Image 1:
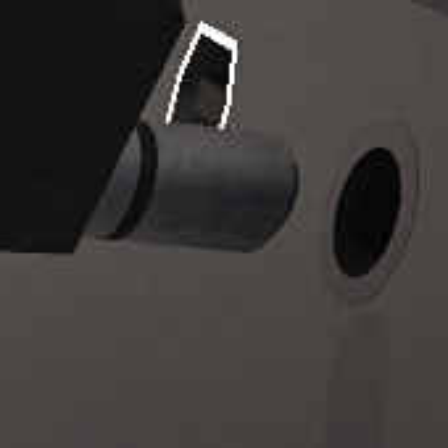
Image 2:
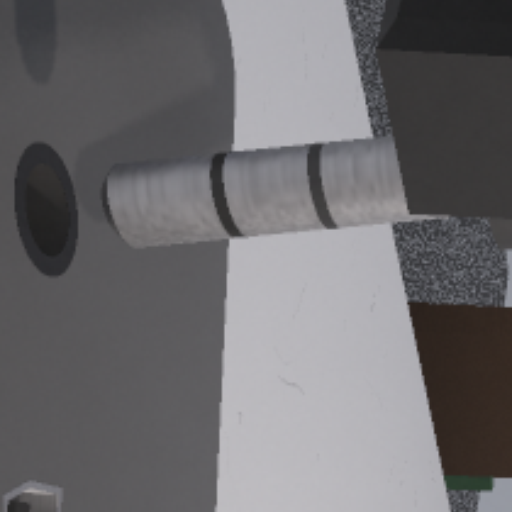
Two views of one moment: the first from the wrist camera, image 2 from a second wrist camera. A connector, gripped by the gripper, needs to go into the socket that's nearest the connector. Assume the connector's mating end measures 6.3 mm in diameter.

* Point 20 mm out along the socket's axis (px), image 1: [14, 194]
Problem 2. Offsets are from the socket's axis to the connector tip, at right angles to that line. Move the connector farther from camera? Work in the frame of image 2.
Yes
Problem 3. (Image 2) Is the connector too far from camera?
No
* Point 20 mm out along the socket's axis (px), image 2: [301, 224]
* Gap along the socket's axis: 5.7 mm
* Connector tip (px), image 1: [273, 195]
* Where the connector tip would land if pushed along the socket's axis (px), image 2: [42, 203]
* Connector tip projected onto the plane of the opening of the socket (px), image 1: [374, 200]
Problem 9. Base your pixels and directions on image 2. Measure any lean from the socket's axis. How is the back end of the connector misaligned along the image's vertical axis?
Tilted up
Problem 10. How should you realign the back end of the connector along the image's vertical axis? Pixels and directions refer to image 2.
Tilt it down
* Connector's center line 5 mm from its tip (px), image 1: [191, 186]
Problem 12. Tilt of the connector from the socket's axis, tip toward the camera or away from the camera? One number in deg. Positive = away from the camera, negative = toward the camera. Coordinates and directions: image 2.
2
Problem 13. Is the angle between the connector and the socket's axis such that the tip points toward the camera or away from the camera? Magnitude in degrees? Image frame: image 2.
2° away
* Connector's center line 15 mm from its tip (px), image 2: [302, 188]
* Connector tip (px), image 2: [116, 207]
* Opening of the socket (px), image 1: [366, 213]
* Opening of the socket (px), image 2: [47, 210]
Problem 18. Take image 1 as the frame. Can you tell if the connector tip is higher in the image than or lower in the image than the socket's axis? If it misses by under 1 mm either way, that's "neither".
neither
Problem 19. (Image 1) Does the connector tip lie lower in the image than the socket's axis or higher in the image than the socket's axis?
Higher
